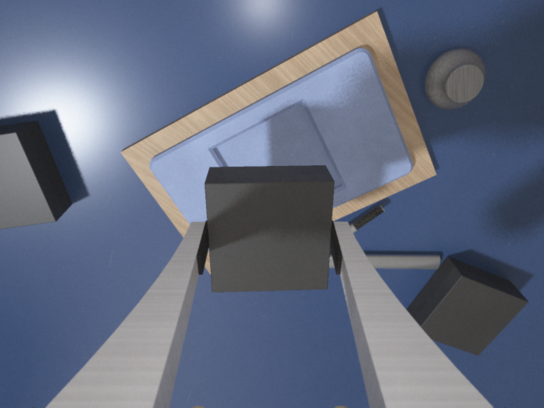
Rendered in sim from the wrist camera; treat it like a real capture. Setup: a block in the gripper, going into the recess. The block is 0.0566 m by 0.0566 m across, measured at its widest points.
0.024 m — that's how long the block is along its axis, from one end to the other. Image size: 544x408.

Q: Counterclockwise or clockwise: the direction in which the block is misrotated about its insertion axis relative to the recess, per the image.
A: clockwise

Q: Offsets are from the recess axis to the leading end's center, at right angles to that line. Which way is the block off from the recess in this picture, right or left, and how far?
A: Left, 8 mm

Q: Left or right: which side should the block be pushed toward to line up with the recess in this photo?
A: right

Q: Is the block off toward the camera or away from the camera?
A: away from the camera

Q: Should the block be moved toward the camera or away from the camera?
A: toward the camera

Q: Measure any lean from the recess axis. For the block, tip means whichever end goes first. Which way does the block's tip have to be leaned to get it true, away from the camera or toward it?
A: Toward

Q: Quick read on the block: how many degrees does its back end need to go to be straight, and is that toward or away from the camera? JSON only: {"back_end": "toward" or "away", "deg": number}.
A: {"back_end": "away", "deg": 3.8}

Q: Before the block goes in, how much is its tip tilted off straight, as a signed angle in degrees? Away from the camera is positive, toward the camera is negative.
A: +3.8°
